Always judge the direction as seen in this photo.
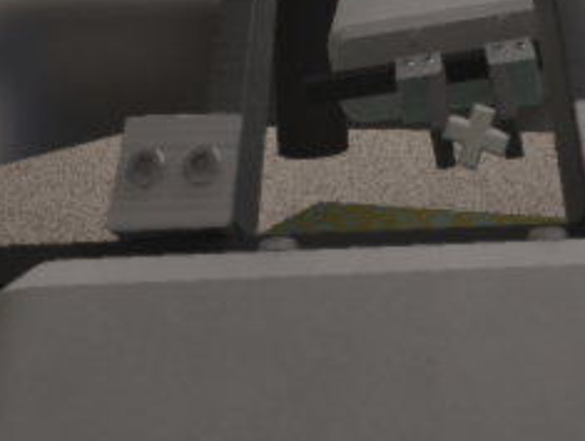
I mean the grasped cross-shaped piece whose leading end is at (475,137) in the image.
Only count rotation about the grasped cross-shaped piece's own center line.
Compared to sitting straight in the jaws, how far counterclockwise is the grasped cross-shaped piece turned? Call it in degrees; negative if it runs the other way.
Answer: -27
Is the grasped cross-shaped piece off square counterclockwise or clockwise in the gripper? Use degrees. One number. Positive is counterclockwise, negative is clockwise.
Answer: -27
